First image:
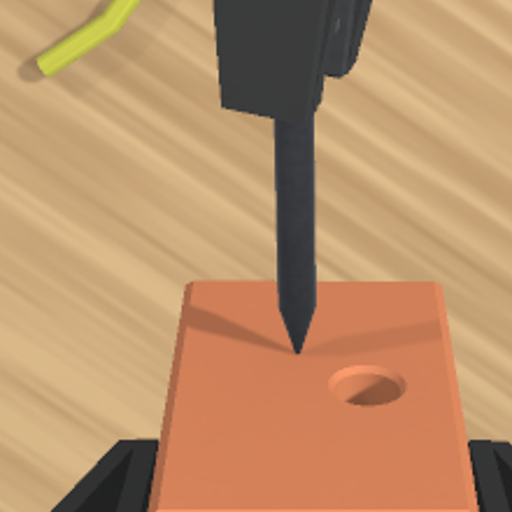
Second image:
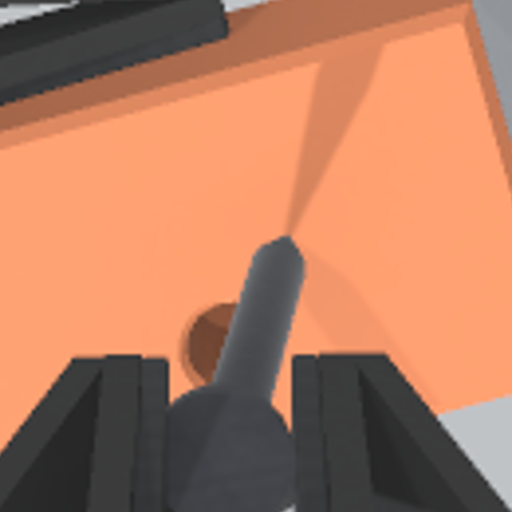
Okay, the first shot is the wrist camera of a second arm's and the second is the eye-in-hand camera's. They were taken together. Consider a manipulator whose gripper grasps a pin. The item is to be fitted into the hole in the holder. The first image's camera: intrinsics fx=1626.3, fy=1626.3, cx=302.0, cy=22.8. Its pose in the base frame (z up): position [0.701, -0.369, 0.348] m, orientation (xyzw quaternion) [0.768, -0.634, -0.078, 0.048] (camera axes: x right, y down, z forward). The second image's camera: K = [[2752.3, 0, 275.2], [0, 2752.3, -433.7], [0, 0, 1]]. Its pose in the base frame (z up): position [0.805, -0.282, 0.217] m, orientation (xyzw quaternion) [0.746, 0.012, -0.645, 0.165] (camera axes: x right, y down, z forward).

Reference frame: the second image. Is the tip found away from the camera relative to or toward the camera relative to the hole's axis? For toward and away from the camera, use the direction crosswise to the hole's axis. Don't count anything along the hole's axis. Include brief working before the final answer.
The second image: tip at (286, 238), hole at (232, 349)
The first image: tip at (297, 352), hole at (367, 385)
Let g be the gap along the axis, d the offset away from the second image's camera, and s the offset to the right in the second image
s ≈ 3.4 mm
In the second image it looks -7.1 mm out along the axis: 0.36 g + 0.93 d - 0.02 s = -7.1
In the first image it looks 2.7 mm out along the axis: 0.86 g - 0.13 d + 0.49 s = 2.7
Solving: g = 0.1 mm, d = -7.6 mm
Final answer: Toward
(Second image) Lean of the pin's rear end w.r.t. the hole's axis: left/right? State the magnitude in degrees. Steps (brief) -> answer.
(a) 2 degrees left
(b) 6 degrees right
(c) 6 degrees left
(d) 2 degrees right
Tip at (286, 238)
30 mm back along its center line: (229, 432)
If it were straight, that would be at (287, 424)
The difference has a component of 57.4 px left
At about 18.5 px/mm, that's 57.4 / 18.5 = 3.1 mm
Its rear end leans asin(3.1 / 30) = 6° that way, so its tip points right
Final answer: c
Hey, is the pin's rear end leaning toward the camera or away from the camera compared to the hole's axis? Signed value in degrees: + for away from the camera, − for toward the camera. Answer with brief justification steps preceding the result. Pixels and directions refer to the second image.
If it were straight, the pin would be seen about 19° from end-on
It's seen about 21° from end-on
Its rear end leans 21 - 19 = 2° away from the camera, so its tip points toward the camera
Final answer: +2
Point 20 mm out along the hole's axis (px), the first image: (369, 176)
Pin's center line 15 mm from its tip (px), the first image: (295, 211)
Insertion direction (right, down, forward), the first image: [0.00, 0.95, 0.30]
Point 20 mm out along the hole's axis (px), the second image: (225, 478)
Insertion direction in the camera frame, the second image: [0.00, -0.09, 1.00]
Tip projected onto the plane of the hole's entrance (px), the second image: (286, 238)
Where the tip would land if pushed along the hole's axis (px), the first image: (297, 354)
